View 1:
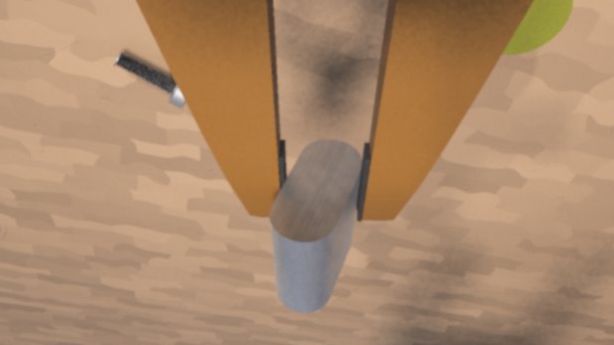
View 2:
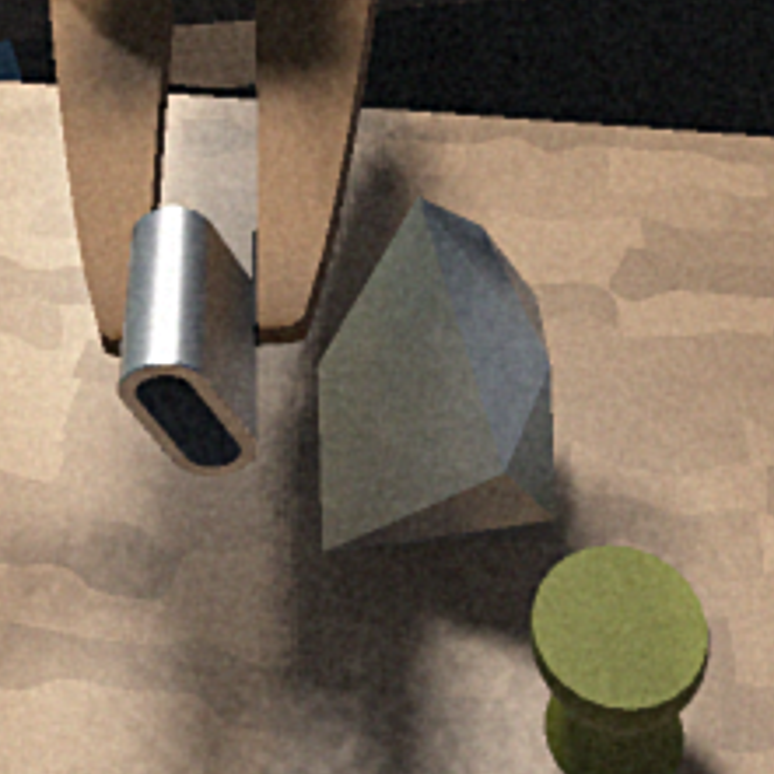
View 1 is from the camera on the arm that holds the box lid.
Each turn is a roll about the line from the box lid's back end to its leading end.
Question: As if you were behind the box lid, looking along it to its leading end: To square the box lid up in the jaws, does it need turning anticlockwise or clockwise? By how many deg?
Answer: 19° anticlockwise

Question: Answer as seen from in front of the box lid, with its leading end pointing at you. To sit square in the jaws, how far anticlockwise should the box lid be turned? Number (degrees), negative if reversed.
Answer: -19

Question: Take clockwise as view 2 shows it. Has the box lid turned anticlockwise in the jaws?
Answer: Yes

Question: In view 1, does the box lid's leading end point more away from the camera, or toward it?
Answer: Away
